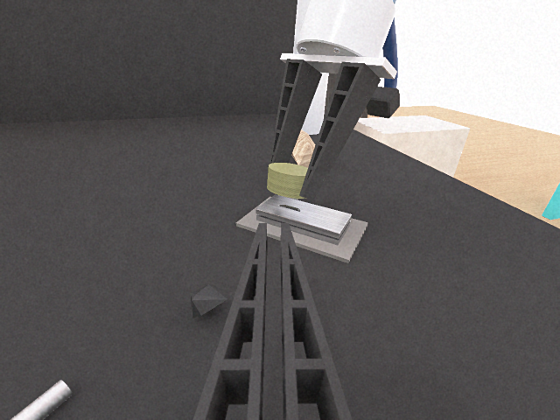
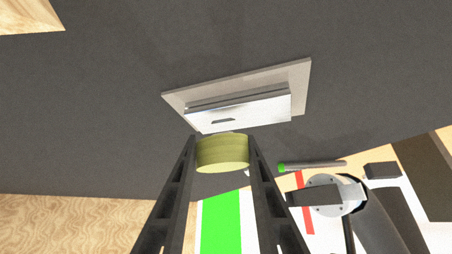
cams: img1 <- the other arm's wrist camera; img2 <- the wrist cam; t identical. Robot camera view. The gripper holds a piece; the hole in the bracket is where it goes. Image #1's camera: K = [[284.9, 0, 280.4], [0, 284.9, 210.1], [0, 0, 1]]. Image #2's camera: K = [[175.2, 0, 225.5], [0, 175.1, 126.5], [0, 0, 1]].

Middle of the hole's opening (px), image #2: (222, 120)
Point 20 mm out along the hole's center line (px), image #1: (291, 188)
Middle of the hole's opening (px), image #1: (290, 207)
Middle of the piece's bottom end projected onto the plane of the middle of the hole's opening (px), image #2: (221, 121)

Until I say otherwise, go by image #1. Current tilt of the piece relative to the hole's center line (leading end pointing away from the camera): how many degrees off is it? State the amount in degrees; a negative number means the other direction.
+2

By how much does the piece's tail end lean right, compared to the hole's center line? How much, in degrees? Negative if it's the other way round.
+1
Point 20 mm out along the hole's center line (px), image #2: (222, 142)
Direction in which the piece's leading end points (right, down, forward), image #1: [-0.04, 0.85, 0.52]

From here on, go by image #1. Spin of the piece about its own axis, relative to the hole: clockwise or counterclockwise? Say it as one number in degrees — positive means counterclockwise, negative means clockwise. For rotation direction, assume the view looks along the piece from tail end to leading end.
+4
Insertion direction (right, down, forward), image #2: [-0.01, -0.88, 0.48]
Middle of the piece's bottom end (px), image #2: (221, 133)
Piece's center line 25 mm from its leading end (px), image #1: (290, 172)
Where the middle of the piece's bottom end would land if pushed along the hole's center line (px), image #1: (288, 207)
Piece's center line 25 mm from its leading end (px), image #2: (222, 163)
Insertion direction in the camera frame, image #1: [-0.02, 0.87, 0.49]

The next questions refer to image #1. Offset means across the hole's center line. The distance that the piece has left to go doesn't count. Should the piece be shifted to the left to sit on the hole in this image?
No

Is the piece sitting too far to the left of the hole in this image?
Yes
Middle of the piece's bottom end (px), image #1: (288, 197)
